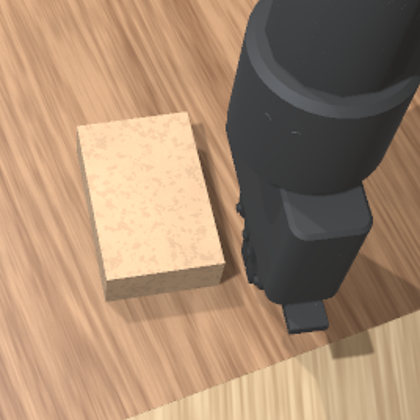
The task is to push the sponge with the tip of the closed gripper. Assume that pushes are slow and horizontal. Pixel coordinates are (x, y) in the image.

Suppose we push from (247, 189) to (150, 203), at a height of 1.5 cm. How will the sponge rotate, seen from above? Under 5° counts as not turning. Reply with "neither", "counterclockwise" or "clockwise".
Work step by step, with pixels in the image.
In the image, it goes mostly left.
The center of mass is at (147, 204).
The push's line passes through the center of mass.
Pushing left, through the center of mass, slides it with almost no turn.
Answer: neither
